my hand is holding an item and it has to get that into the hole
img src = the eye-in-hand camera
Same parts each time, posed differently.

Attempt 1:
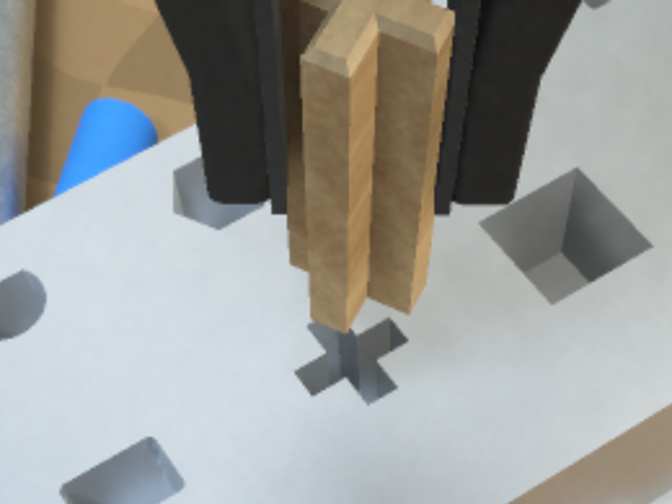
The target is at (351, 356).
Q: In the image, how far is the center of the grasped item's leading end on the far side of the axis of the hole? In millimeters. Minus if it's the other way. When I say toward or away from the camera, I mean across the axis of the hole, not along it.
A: -4.8

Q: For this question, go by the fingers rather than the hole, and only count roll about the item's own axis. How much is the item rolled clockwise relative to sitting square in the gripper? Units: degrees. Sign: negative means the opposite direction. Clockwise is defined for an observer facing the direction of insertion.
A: 25.5

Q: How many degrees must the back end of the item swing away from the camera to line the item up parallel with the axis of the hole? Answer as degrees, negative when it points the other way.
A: 4.8

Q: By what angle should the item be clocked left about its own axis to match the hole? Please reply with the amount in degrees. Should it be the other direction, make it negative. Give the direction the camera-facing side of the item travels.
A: 31.0

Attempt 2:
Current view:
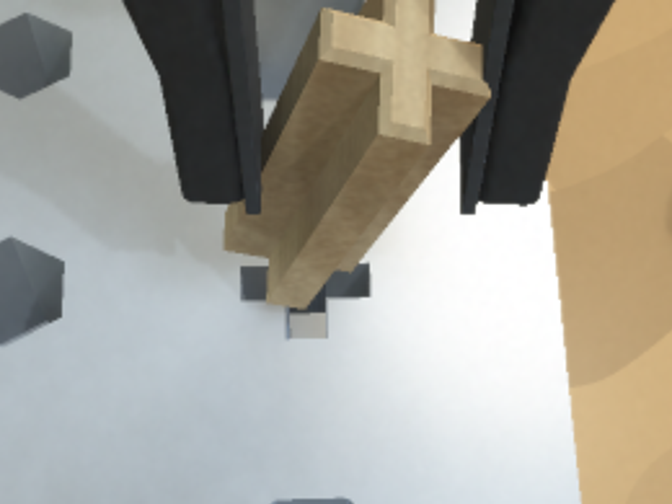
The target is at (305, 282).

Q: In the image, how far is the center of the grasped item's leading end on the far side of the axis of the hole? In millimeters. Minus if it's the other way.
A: 2.0

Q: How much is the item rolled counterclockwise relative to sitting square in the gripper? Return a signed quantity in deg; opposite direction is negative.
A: -2.0

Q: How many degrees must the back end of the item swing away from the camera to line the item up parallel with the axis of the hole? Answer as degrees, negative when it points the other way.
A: 14.0

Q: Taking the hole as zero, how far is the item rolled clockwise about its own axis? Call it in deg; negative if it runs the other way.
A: 2.6

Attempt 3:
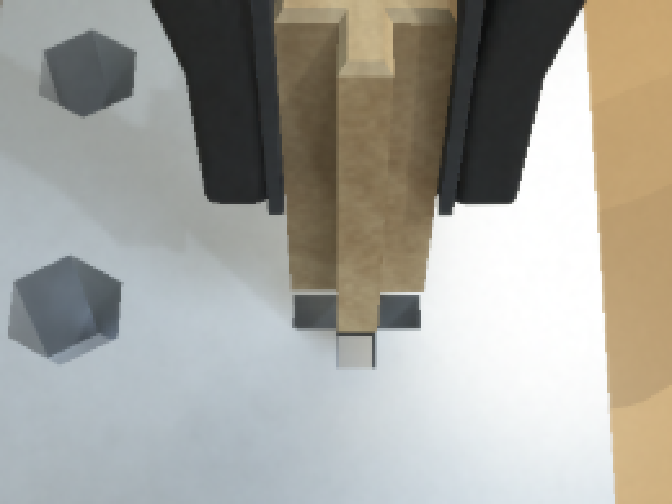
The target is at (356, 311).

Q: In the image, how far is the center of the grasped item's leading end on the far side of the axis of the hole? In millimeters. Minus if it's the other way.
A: 0.0

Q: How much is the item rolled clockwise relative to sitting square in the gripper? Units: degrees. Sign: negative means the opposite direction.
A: 0.0

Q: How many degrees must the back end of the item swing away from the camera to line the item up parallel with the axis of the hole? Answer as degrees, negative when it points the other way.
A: 0.0

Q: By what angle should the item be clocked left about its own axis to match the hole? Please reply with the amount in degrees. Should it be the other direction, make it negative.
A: 0.0

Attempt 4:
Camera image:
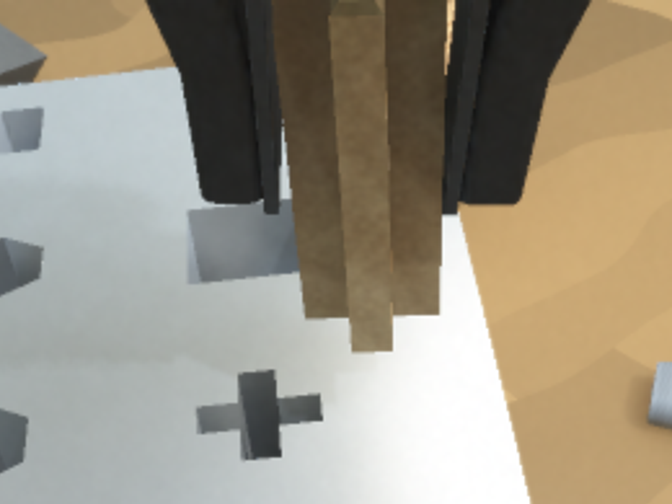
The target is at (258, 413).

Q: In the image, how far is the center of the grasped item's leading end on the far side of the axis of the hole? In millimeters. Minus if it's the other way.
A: 1.4

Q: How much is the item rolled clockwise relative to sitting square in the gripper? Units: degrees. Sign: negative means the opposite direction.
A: 0.3

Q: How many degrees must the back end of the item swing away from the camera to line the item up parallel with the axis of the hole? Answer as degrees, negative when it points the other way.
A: 5.8

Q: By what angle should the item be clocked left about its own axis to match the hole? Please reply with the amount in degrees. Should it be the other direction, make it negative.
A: -6.1

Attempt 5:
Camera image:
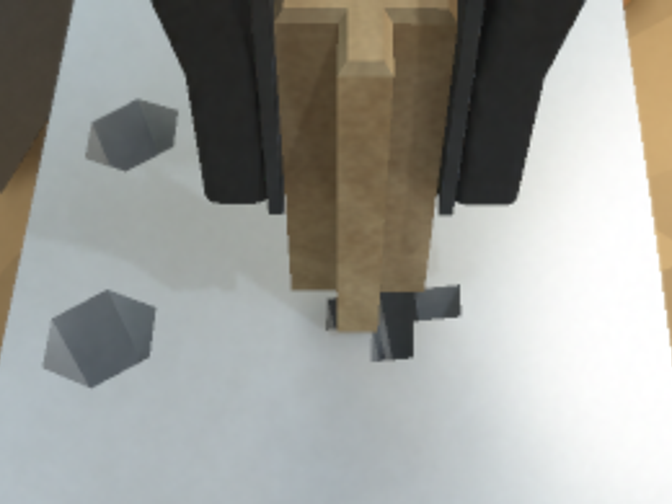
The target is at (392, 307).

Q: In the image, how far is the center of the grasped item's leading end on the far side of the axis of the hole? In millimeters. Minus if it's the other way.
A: 4.2

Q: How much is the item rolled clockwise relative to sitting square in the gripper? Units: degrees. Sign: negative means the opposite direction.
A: 0.0

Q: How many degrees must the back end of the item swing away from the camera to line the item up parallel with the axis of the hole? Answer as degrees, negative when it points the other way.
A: 11.9

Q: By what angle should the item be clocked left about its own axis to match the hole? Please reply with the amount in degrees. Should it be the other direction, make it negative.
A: -0.1

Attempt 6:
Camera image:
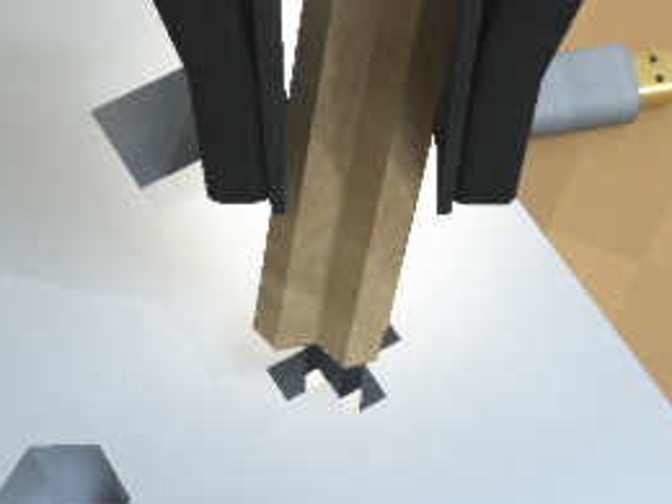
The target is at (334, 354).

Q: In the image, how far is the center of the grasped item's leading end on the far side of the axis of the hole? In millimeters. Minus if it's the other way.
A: -0.8

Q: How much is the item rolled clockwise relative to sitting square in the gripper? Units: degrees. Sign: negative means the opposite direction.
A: -35.2

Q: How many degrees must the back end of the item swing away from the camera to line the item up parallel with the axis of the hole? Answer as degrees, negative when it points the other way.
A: -31.7

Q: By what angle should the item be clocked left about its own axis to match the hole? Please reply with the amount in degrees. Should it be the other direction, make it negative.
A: 0.1

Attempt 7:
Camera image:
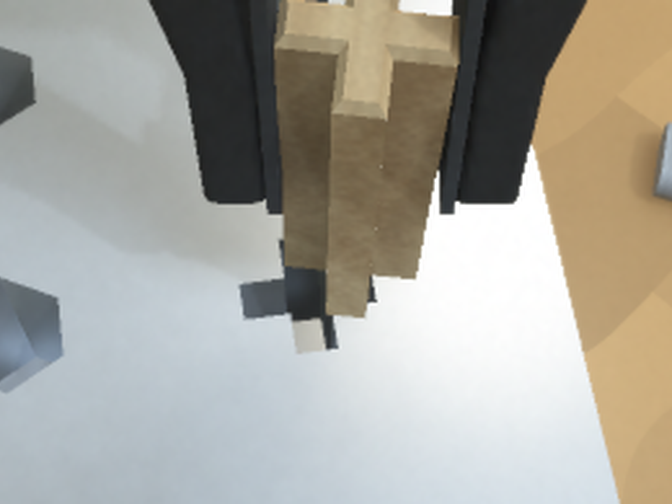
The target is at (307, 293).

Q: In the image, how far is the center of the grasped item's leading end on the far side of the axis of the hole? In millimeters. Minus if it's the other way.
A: 4.0

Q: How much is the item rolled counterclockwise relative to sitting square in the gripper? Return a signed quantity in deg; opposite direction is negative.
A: -5.4

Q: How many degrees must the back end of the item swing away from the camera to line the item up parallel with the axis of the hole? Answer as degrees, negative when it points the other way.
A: 8.1

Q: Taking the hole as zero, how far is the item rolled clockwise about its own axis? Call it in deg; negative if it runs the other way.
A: 14.7
